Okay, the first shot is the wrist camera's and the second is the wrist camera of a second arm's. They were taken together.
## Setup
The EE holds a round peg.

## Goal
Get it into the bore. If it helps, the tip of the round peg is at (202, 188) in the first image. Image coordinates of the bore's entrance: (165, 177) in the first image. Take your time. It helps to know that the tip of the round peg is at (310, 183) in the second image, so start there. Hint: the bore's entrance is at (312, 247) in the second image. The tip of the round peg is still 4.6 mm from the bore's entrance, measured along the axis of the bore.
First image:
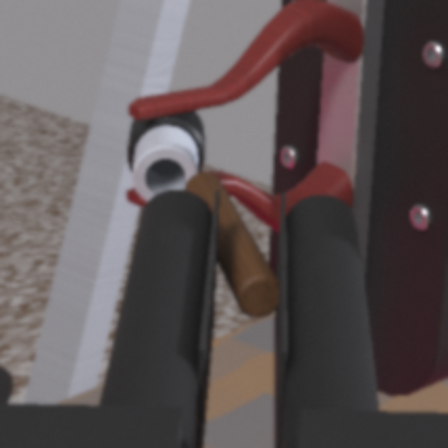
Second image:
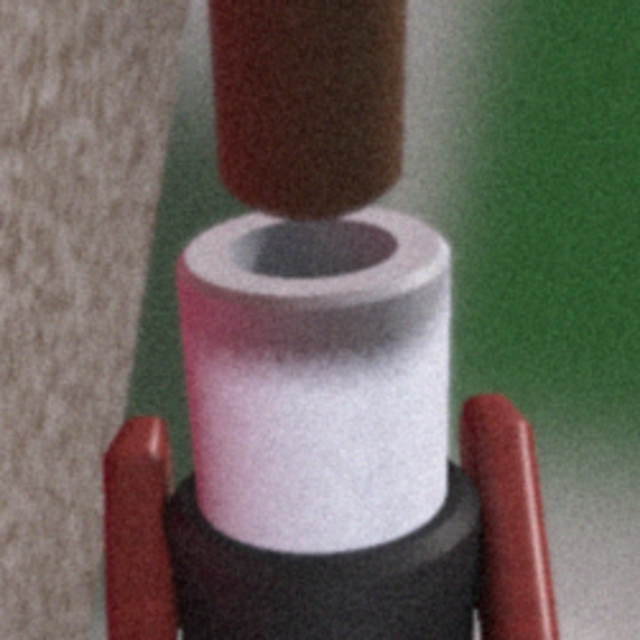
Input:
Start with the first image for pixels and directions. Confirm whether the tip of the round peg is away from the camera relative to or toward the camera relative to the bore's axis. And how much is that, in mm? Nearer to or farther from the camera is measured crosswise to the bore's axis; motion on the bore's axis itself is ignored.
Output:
away, 0.4 mm
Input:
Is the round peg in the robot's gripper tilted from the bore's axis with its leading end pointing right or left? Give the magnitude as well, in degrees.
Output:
left, 10°
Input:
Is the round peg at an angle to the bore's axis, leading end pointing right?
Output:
no
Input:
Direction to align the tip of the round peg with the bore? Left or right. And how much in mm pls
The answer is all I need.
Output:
left, 6.4 mm
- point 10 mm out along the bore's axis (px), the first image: (164, 198)
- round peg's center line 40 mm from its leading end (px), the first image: (256, 289)
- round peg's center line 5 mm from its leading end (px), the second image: (307, 42)
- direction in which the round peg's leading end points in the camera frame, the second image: [0.05, 0.69, 0.72]
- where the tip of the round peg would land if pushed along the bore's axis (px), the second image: (315, 306)
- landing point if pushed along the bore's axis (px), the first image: (202, 179)
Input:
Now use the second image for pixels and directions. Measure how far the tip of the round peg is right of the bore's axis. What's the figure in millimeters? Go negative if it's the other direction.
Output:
0.0
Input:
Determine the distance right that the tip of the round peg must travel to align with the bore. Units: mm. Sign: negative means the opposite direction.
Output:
0.0
